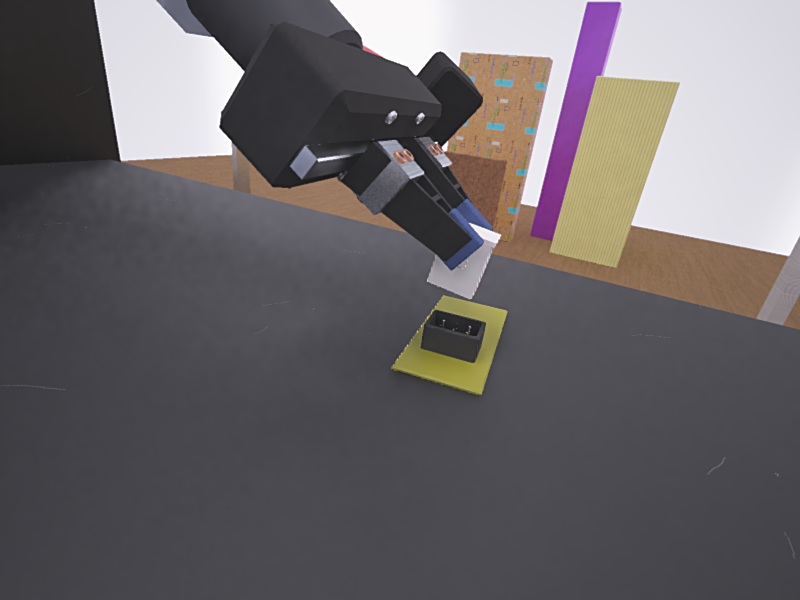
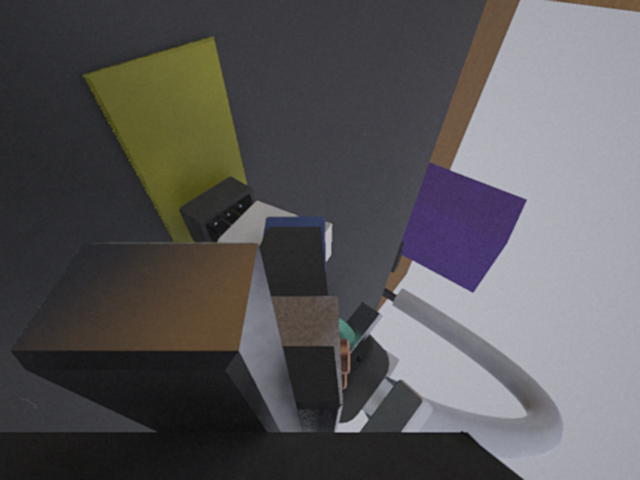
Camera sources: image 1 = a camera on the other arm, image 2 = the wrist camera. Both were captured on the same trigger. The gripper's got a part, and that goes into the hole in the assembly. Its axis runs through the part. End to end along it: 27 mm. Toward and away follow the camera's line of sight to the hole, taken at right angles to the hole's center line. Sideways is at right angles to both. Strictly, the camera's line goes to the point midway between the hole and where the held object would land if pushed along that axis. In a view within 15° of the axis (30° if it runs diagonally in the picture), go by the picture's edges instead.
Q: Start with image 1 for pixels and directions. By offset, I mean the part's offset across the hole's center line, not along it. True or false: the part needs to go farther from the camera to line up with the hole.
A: False

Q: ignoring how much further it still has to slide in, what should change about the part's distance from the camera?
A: make it closer

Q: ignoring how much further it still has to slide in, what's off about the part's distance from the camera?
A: it's too far

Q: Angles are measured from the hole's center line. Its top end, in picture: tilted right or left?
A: right

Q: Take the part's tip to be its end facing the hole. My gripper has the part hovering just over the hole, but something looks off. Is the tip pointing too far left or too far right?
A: Too far left.

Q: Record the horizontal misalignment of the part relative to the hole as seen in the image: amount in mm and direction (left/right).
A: 4.6 mm left

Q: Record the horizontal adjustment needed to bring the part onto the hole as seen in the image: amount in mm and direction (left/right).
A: 4.6 mm right

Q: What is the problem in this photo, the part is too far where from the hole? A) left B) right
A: A
